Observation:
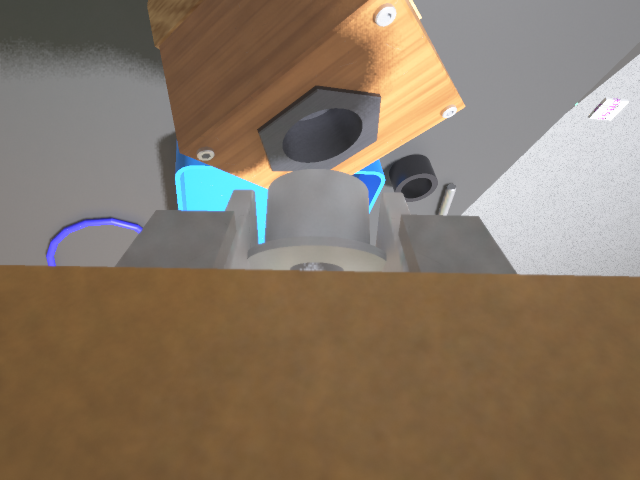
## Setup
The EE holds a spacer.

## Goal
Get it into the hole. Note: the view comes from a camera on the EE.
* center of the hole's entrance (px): (322, 137)
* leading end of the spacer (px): (318, 194)
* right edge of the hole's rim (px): (362, 123)
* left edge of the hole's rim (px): (283, 151)
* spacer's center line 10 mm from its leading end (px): (317, 230)
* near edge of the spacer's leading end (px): (308, 169)
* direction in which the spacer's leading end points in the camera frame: [0.02, -0.93, 0.36]
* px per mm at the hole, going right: 3.0
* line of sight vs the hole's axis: 56°

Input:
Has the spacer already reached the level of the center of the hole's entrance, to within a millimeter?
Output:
no
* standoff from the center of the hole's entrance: 31 mm
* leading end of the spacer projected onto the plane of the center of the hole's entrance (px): (288, 103)
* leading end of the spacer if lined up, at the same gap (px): (351, 218)
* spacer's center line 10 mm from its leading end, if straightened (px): (329, 228)

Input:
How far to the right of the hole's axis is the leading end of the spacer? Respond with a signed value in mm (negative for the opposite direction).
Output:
-7

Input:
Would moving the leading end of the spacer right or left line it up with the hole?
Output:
right

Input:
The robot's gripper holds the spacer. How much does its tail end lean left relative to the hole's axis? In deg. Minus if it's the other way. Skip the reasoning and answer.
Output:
17

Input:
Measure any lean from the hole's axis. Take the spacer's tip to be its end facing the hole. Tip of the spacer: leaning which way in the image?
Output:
Right

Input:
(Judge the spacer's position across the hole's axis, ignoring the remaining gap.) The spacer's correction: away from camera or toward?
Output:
Away from the camera.

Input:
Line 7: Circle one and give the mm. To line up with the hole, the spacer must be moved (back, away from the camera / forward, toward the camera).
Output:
Back, away from the camera, 22 mm
